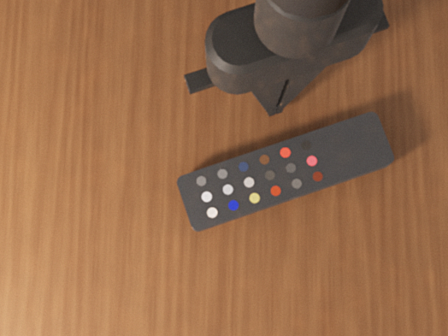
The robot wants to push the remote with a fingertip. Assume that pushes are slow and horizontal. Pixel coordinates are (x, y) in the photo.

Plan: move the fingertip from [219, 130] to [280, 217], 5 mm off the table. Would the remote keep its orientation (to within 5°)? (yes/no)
no
